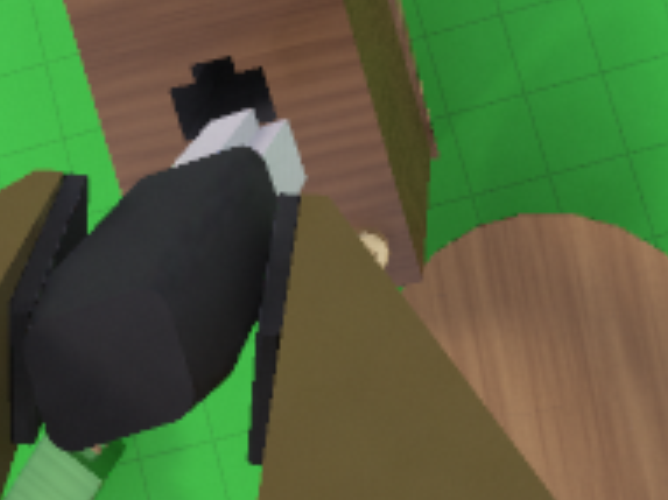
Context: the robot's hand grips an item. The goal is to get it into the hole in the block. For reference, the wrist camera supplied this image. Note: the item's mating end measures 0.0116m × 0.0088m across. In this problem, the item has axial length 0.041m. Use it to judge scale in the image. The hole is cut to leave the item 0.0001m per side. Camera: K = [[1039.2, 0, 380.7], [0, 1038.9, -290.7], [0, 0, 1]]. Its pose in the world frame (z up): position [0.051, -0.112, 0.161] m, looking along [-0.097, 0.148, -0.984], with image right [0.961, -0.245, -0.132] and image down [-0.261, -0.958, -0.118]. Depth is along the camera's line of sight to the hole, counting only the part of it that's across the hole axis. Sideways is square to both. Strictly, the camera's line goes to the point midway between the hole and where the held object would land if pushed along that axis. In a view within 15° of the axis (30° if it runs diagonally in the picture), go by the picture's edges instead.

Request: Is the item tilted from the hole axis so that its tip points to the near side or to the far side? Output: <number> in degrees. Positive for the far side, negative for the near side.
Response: 7.6

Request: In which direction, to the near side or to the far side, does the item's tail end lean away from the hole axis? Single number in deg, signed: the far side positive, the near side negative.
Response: -7.6

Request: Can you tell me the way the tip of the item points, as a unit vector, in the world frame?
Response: [-0.01, 0.04, -1.00]

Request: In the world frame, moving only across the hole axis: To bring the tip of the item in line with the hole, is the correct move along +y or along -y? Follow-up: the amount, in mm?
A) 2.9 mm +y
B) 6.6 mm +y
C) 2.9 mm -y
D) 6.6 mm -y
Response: A

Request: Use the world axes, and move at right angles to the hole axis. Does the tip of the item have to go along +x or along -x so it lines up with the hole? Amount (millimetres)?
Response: 4.5 mm -x
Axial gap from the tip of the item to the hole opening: 10.3 mm
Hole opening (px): (223, 104)
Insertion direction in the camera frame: [0.08, -0.08, 0.99]
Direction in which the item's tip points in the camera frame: [0.11, 0.08, 0.99]
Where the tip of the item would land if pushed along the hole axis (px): (265, 119)
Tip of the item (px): (247, 163)

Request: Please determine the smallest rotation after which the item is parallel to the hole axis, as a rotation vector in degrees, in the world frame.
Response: [9, -1, 0]
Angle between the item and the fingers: 21.5 degrees

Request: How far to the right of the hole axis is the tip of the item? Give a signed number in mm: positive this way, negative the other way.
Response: 5.3

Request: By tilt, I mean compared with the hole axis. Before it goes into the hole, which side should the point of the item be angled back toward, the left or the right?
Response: It should be angled back toward the left.

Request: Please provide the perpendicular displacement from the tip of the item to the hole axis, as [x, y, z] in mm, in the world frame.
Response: [-4.5, 2.9, 0.6]
